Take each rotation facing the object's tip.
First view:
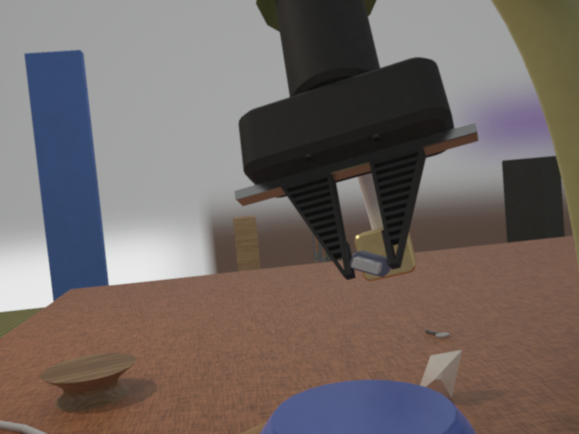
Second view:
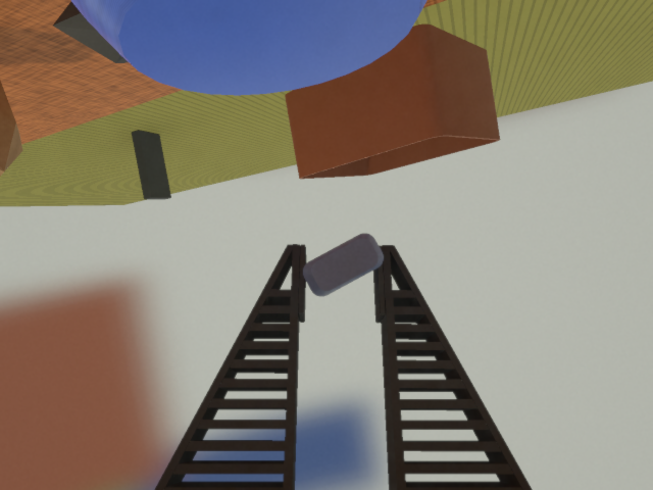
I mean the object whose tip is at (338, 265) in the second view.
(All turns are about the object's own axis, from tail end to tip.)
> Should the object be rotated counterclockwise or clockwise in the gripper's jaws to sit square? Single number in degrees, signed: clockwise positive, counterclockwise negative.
-29
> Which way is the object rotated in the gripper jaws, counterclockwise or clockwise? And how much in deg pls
29° clockwise
